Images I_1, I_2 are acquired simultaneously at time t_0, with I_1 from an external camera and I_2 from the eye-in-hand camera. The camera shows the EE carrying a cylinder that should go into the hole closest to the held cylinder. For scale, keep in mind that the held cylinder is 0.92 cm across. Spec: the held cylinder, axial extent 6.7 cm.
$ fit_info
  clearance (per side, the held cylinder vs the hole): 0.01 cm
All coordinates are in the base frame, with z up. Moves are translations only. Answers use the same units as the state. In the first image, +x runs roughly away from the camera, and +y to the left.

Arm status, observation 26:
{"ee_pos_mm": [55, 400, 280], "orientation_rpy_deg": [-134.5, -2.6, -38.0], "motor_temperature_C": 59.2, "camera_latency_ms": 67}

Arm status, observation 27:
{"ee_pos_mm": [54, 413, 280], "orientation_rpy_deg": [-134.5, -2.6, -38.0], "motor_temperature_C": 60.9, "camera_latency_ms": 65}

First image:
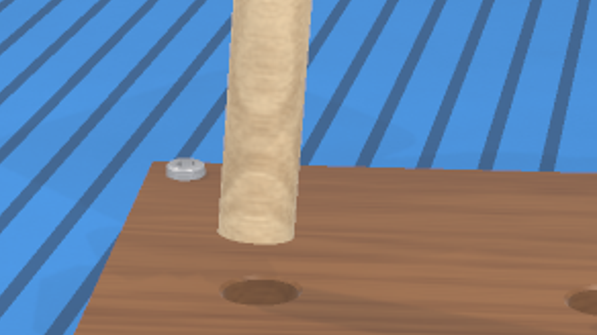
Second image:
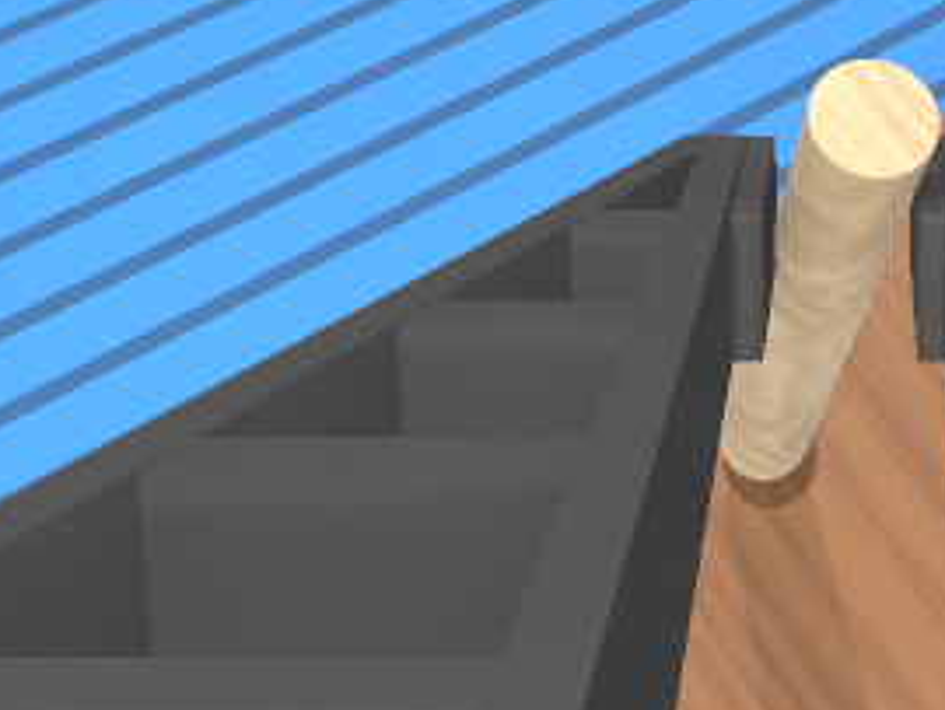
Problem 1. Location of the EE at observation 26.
[55, 400, 280]

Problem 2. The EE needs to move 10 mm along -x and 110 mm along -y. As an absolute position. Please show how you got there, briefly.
Now at [54, 413, 280]
Move by [-10, -110, 0]
x: 54 - 10 = 44
y: 413 - 110 = 303
z: 280 + 0 = 280
Answer: [44, 303, 280]

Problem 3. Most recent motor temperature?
60.9 C
